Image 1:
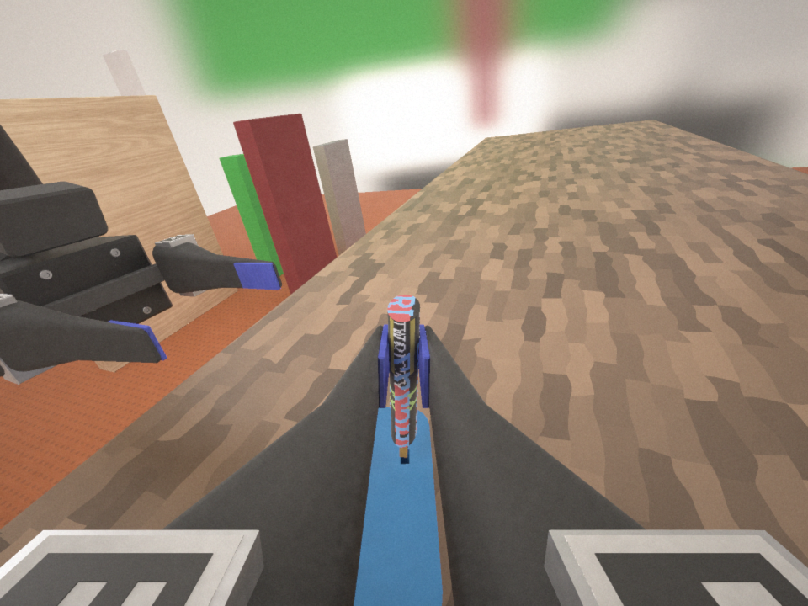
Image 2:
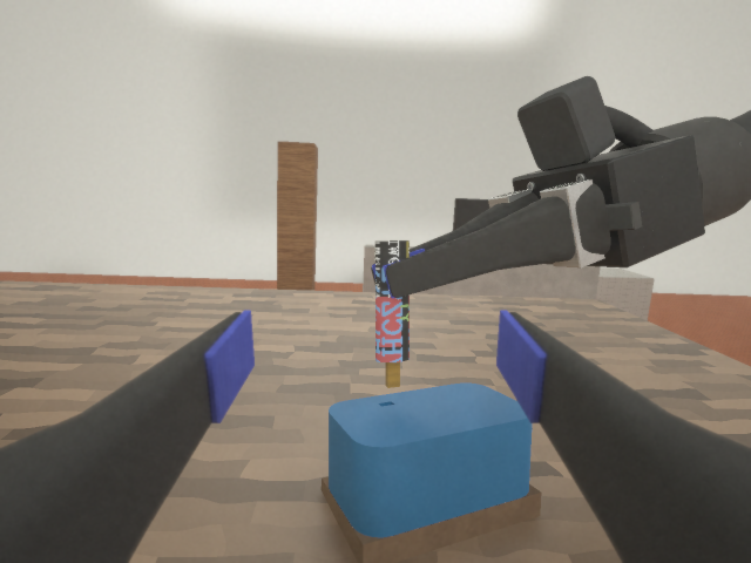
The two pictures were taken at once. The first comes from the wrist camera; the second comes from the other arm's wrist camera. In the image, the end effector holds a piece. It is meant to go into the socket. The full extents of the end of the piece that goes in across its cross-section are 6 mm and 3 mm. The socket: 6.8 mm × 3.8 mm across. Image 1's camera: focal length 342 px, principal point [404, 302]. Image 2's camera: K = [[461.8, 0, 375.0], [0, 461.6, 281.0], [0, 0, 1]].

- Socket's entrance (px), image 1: [404, 456]
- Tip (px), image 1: [403, 450]
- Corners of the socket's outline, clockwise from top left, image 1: [400, 449], [409, 449], [409, 463], [400, 464]
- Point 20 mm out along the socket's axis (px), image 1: [403, 423]
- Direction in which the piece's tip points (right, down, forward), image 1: [0.00, 0.87, 0.50]
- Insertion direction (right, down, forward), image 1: [0.03, 0.87, 0.50]
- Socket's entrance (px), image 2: [386, 403]
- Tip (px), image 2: [392, 386]
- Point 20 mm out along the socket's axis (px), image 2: [386, 361]
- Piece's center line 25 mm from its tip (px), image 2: [392, 332]
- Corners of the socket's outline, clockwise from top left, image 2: [377, 403], [391, 401], [395, 404], [381, 406]
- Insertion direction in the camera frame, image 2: [-0.01, 0.99, 0.11]
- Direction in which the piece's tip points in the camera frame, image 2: [0.01, 1.00, 0.08]
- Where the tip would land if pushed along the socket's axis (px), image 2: [392, 403]
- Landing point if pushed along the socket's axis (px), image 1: [404, 463]
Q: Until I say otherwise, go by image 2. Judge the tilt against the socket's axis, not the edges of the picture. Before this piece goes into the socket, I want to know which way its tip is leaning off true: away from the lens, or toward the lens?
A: Toward the lens
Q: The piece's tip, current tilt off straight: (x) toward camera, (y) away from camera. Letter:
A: x
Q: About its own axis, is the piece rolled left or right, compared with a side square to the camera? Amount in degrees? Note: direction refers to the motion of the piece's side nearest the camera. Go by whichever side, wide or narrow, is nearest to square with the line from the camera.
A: Hard to tell from this view: probably between 7.0° left and 35.0° right. A closer look or another angle would help.
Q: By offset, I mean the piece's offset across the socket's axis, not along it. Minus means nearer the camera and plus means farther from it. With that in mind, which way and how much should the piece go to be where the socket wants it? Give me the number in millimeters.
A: -1.3 mm
